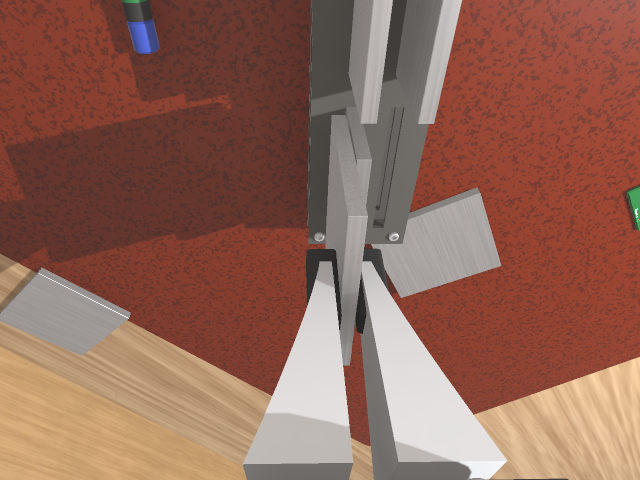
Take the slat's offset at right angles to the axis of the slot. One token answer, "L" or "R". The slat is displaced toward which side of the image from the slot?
L
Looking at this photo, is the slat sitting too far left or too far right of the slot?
It's sitting too far left.
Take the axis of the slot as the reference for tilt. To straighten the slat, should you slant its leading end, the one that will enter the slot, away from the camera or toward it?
toward
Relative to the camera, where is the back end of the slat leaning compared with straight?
Toward the camera
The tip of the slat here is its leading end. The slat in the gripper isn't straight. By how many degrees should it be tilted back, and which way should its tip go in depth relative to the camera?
3°, tip toward the camera
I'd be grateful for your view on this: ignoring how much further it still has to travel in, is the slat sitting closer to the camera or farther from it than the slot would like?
closer
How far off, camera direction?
9 mm too close to the camera.
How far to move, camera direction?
9 mm away from the camera.
